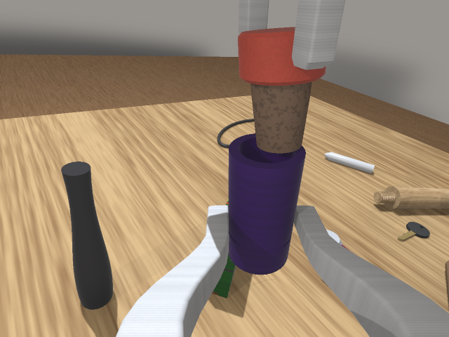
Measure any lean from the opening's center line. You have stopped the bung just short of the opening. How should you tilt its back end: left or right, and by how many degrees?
Right, 4°
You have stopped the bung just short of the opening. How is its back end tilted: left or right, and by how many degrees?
Left, 4°
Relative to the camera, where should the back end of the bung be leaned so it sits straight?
Toward the camera
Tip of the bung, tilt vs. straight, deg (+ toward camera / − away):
2°
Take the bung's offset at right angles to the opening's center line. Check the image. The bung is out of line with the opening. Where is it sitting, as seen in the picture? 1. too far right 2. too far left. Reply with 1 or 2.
1
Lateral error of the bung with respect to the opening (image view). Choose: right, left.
Right
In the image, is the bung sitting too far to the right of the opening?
Yes
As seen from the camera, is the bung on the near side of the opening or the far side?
far
